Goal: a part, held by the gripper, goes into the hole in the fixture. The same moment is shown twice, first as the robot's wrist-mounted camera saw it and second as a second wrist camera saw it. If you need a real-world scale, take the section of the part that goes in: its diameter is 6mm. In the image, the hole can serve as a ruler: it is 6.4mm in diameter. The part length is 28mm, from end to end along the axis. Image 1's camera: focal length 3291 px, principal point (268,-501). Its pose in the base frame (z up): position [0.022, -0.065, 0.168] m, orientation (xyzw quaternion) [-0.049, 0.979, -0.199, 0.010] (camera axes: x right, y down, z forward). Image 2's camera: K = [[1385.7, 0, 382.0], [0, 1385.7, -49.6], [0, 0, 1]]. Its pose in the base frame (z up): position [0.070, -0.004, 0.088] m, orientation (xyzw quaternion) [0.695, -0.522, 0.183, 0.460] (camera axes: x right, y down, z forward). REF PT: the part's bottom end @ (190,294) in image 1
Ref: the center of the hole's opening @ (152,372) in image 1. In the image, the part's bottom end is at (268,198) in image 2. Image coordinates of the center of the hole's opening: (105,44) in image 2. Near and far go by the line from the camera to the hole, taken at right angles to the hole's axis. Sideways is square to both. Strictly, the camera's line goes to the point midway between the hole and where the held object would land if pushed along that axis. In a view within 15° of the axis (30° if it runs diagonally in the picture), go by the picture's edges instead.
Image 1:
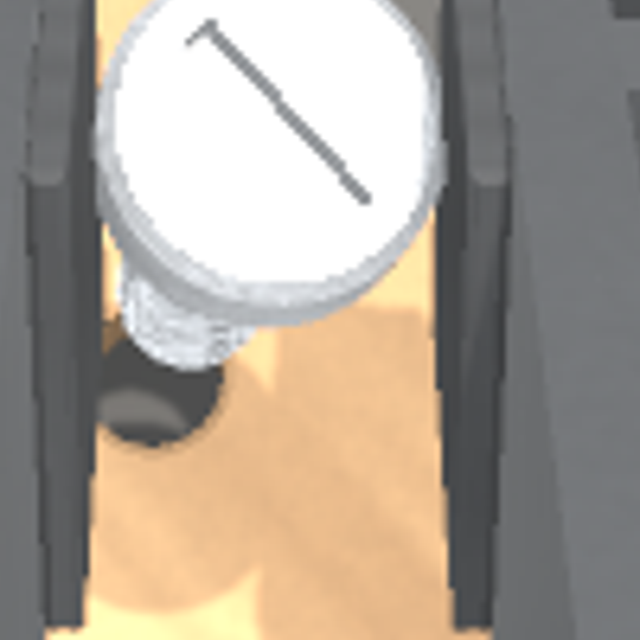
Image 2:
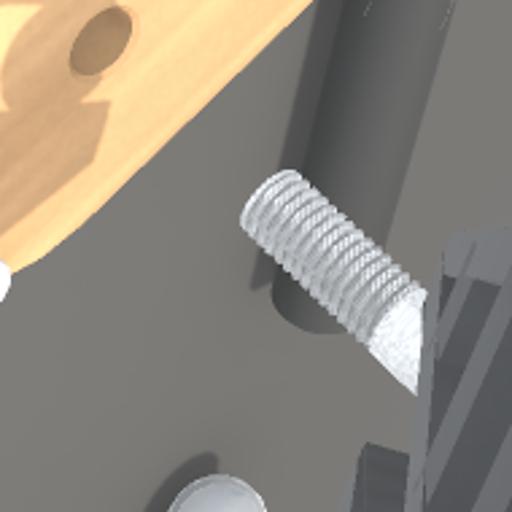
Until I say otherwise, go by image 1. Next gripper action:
Tilt the part's back end 7° left, pivoting on its leading end. Shift the part 2.1 mm left. Then slide it straight in.
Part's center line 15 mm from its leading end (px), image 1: (232,210)
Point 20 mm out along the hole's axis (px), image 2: (274,174)
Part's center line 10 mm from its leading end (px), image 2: (361,286)
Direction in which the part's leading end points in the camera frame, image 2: [-0.71, -0.55, 0.44]
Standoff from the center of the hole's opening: 20.1 mm
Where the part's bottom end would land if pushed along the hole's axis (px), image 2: (99,67)
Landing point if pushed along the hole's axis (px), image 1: (199,369)
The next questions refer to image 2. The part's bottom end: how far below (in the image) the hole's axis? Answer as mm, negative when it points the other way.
1.7
